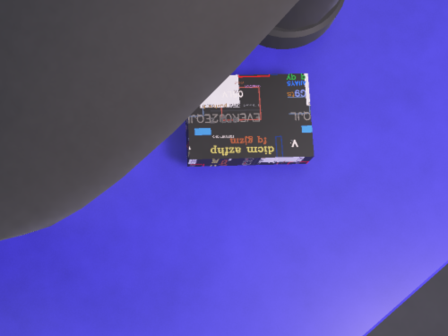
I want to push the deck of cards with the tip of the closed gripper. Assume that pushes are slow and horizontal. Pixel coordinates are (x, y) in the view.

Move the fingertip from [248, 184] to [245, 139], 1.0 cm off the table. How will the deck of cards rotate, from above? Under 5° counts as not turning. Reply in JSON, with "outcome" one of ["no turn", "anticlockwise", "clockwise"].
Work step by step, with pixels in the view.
In the view, it goes mostly up.
The center of mass is at [247, 120].
The push's line passes through the center of mass.
Pushing up, through the center of mass, slides it with almost no turn.
Answer: {"outcome": "no turn"}
